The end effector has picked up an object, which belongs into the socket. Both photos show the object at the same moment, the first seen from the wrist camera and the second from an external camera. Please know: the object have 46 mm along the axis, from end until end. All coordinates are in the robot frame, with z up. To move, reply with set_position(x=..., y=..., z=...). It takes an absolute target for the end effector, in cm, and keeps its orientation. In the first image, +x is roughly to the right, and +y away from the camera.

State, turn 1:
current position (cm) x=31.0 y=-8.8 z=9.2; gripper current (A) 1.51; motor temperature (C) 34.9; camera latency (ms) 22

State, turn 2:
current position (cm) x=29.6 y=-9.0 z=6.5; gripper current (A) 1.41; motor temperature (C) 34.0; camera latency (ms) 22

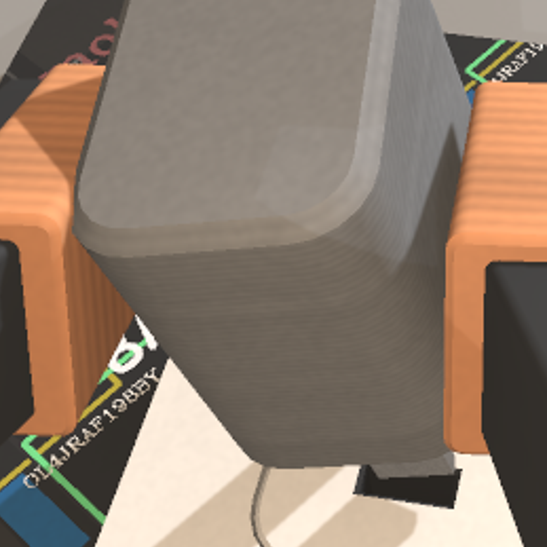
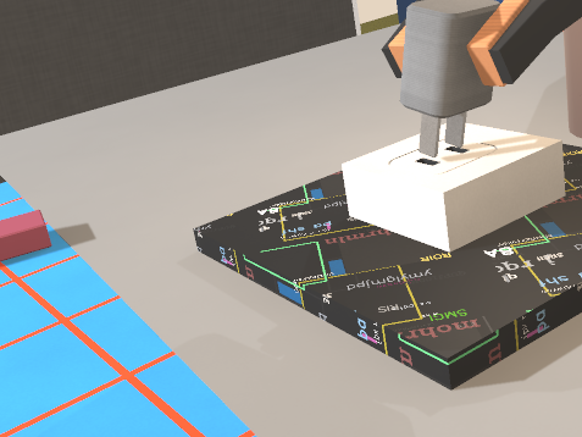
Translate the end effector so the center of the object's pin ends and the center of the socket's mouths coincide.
set_position(x=29.6, y=-9.0, z=6.3)
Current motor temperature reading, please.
34.0 C
